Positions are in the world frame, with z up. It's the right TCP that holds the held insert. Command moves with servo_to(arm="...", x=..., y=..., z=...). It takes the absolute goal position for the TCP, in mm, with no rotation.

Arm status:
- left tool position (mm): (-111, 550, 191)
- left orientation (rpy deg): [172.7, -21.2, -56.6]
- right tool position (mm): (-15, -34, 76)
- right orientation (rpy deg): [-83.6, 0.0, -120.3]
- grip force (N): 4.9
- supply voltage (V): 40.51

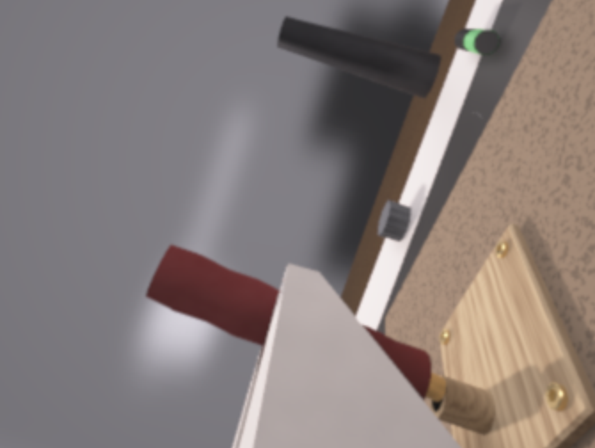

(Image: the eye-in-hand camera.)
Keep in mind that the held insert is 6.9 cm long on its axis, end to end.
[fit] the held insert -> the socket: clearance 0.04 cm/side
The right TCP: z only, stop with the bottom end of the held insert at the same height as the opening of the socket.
servo_to(arm="right", x=-15, y=-34, z=75)
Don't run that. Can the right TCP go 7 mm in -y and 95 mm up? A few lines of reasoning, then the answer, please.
Now at (-15, -34, 76)
Move by (0, -7, 95)
x: -15 + 0 = -15
y: -34 - 7 = -41
z: 76 + 95 = 171
So: servo_to(arm="right", x=-15, y=-41, z=171)
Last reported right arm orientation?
[-83.6, 0.0, -120.3]
